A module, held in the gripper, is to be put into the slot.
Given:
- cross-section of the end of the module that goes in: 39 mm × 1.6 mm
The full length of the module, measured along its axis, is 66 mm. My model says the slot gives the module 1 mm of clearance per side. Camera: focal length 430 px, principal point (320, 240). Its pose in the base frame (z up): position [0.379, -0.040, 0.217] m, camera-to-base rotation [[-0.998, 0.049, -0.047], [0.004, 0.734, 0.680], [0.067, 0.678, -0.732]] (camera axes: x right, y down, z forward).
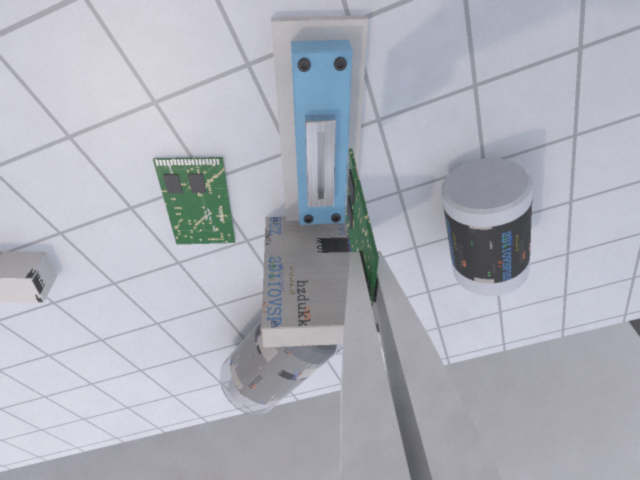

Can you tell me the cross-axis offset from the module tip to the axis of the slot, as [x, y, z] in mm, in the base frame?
[11.1, 6.8, 0.0]
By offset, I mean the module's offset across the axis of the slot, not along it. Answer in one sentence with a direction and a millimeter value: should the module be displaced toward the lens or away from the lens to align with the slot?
It should be displaced 5 mm away from the lens.
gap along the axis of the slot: 26 mm
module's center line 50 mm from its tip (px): (364, 263)
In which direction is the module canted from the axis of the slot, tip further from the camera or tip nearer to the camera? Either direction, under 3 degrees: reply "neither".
neither
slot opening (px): (320, 167)
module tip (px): (348, 184)
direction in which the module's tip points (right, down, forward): [-0.08, -0.69, 0.72]
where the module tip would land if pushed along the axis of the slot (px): (342, 155)
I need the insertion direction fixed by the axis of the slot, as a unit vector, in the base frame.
[0.00, 0.00, -1.00]
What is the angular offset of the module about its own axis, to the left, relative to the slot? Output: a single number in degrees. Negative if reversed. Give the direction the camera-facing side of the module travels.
0.0
